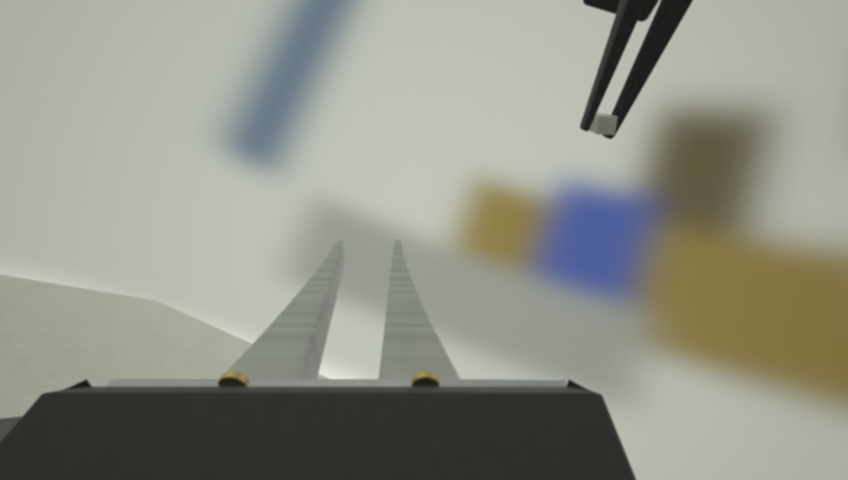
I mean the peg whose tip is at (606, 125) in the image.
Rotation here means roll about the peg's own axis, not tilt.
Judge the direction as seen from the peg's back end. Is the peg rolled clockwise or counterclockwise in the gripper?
clockwise
